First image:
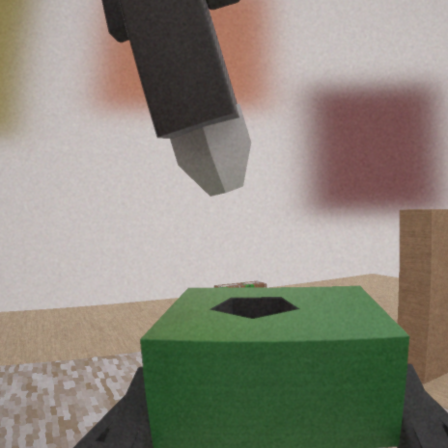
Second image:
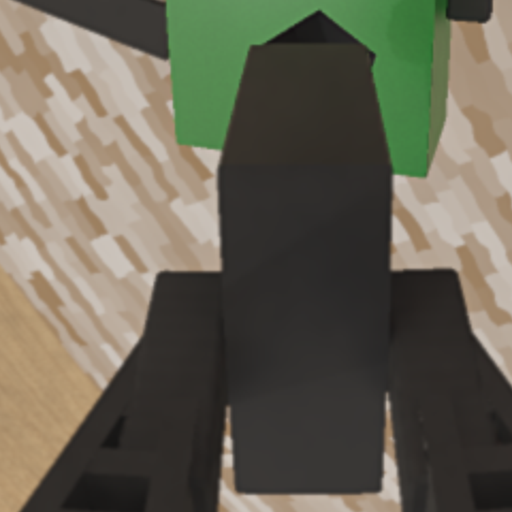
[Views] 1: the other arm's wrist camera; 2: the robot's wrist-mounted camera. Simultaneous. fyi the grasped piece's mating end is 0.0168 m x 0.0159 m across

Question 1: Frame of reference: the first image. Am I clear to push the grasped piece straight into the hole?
Not yet. Swing the grasped piece's rear end 16 deg right and 7 deg farther from the camera, pivoting on its tip. Shift the grasped piece 5.8 mm right. Then guide it straight in.
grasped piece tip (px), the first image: (227, 190)
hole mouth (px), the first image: (254, 305)
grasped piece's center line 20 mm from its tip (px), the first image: (201, 105)
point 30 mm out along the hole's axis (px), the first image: (252, 174)
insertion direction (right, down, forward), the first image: [0.01, 1.00, 0.07]
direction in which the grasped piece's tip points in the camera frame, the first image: [0.28, 0.94, 0.21]
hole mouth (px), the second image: (319, 66)
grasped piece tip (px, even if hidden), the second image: (309, 141)
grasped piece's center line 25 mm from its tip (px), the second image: (308, 214)
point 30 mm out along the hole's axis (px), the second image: (264, 147)
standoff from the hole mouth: 26.4 mm
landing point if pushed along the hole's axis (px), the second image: (352, 70)
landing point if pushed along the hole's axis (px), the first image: (229, 305)
